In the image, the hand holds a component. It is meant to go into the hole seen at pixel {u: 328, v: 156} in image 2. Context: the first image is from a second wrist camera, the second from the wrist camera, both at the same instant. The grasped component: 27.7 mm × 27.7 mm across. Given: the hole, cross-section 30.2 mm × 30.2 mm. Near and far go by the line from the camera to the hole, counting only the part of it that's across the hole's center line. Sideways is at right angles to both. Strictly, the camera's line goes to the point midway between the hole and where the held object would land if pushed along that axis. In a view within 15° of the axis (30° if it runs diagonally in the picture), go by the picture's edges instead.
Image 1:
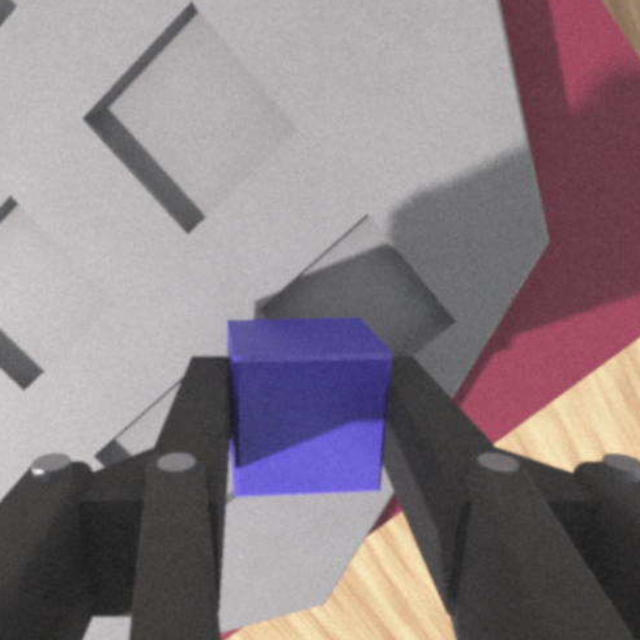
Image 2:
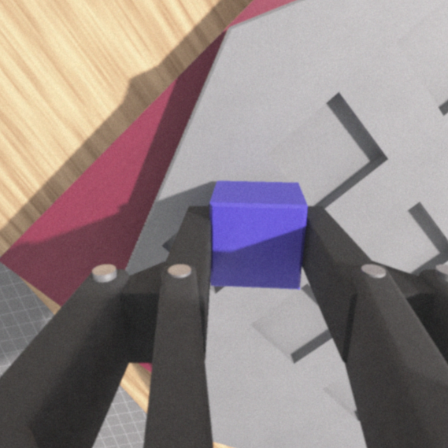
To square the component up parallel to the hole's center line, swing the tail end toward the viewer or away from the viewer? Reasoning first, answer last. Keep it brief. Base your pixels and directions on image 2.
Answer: Leading end at (256, 218)
20 mm back along its center line: (256, 241)
If it were straight, that would be at (263, 244)
The difference has a component of 5.5 px toward the viewer
At about 2.9 px/mm, that's 5.5 / 2.9 = 1.9 mm
Its tail end leans asin(1.9 / 20) = 5° that way, so its leading end points away from the viewer
Final answer: Away
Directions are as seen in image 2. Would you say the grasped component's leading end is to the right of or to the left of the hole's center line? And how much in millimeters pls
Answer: Left, 32.3 mm
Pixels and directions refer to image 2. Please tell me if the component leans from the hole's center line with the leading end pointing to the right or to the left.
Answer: Right
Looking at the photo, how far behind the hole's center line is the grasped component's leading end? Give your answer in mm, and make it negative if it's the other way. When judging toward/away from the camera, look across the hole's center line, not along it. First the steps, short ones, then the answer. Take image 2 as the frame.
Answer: Image 2: leading end at (256, 218), hole at (328, 156)
Image 1: leading end at (291, 379), hole at (183, 461)
Let g be the gap along the axis, d the offset away from image 2's camera, and s the offset to the right in image 2
s ≈ -32.3 mm
In image 2 it looks -4.0 mm out along the axis: 0.38 g + 0.88 d + 0.29 s = -4.0
In image 1 it looks -23.1 mm out along the axis: 0.45 g - 0.58 d + 0.68 s = -23.1
Solving: g = 3.4 mm, d = 4.6 mm
Final answer: 4.6
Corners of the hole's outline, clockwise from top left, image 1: (93, 456), (185, 374), (274, 466), (182, 540)
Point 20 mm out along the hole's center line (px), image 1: (171, 504)
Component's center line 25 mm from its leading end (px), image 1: (311, 429)
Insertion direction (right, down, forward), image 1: [0.03, -0.31, 0.95]
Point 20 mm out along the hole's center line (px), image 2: (347, 173)
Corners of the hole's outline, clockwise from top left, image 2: (266, 154), (338, 91), (388, 159), (318, 213)
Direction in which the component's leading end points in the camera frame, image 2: [0.08, -0.36, 0.93]
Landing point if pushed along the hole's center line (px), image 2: (255, 214)
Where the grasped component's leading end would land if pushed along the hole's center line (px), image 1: (291, 375)
